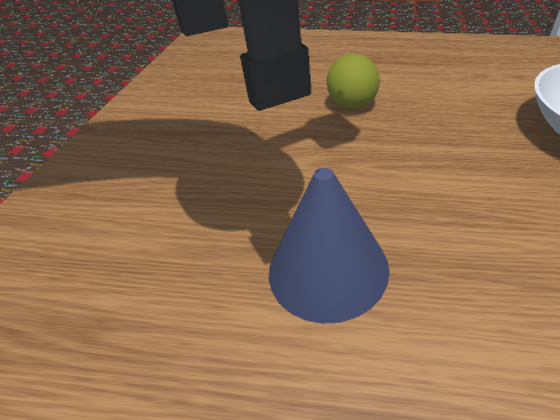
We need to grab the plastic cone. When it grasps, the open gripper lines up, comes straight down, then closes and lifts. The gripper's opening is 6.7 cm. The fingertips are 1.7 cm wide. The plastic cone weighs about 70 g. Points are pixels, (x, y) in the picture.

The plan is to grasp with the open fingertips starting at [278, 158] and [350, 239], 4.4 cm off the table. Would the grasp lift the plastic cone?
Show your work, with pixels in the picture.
Way in: clear.
The fingers overlap it by 2.1 cm from their tips.
Width at the pads: 2.4 cm
Once gripped, the pads press on it about 25° from head-on.
Weight: about 70 g
Center of mass: [327, 246], 0.1 cm horizontally from the middle of where it's gripped
The pads can hold that.
Answer: Yes.
